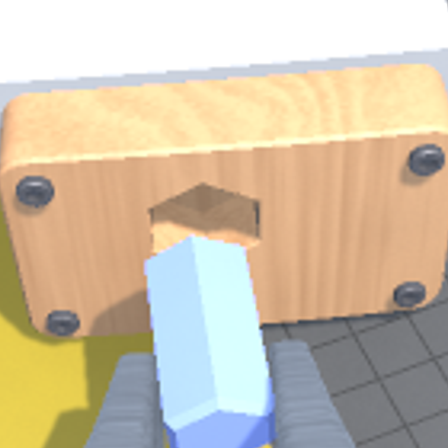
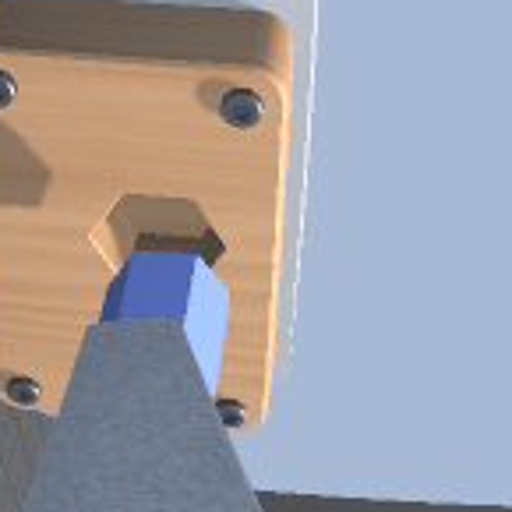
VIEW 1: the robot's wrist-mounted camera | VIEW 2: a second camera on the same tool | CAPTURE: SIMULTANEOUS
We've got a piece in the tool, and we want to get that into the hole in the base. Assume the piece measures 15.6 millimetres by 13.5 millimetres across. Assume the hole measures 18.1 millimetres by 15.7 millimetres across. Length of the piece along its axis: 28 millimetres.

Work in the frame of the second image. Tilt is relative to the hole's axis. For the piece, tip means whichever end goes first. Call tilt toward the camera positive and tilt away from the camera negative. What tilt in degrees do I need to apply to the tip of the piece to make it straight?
-3°

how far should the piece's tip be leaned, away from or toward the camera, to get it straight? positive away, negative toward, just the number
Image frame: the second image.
+3°

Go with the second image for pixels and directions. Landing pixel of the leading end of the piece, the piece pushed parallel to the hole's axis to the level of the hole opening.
(180, 235)

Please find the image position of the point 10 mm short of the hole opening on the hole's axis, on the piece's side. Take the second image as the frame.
(145, 293)

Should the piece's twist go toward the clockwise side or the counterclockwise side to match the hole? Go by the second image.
clockwise

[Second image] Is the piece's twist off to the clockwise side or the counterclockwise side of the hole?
counterclockwise

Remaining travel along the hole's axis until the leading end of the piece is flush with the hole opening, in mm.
9.8 mm

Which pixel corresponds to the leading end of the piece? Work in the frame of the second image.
(169, 284)

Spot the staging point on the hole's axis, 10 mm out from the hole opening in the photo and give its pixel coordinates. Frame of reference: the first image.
(209, 279)

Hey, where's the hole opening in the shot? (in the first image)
(205, 226)

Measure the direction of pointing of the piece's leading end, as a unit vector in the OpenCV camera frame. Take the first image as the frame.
[-0.11, -0.57, 0.81]

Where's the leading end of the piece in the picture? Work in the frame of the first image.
(196, 265)

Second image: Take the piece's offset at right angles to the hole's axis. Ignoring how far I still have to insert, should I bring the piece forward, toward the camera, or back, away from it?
I should bring it back.

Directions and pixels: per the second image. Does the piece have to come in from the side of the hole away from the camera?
No

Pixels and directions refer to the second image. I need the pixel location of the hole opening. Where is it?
(157, 243)

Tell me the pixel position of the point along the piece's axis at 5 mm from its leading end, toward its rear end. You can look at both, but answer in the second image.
(164, 312)

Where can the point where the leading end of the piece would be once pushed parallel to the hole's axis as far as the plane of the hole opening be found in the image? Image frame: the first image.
(192, 213)

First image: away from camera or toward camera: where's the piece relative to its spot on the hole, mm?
toward camera, 3.1 mm

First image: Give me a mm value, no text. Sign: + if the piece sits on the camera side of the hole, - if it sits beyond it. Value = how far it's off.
3.1
